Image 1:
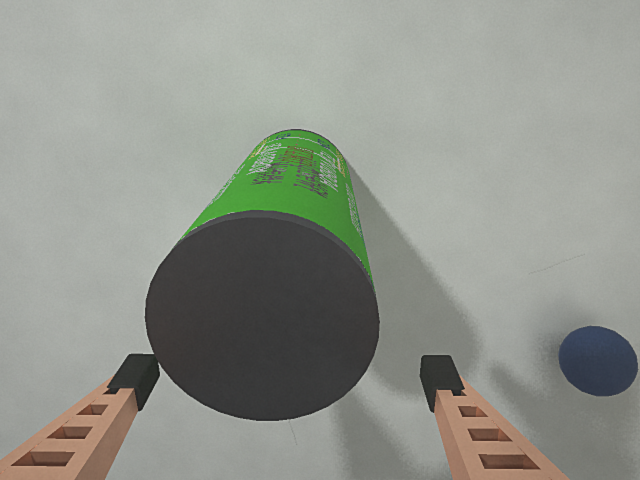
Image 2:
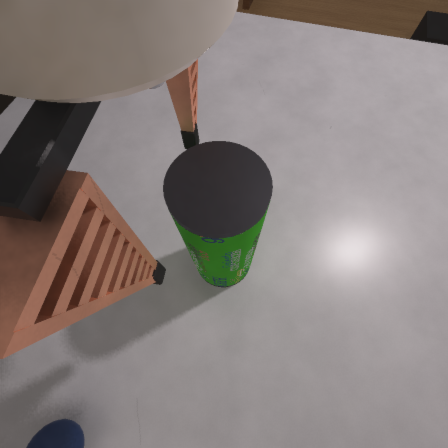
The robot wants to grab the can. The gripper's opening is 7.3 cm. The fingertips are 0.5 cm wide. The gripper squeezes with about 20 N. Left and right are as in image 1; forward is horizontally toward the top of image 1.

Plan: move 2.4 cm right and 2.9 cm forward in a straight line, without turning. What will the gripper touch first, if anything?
The can
